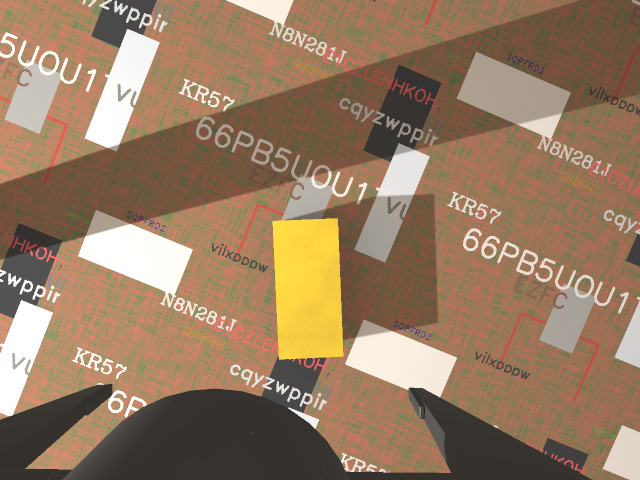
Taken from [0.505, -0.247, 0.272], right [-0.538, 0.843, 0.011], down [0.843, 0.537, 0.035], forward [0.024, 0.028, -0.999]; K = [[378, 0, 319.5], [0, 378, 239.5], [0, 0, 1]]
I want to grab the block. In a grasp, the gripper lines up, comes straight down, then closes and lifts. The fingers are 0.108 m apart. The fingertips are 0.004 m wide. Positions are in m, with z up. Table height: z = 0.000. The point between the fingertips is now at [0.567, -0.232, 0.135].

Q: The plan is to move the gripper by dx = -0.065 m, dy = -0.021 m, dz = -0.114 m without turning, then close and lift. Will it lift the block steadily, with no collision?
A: No.
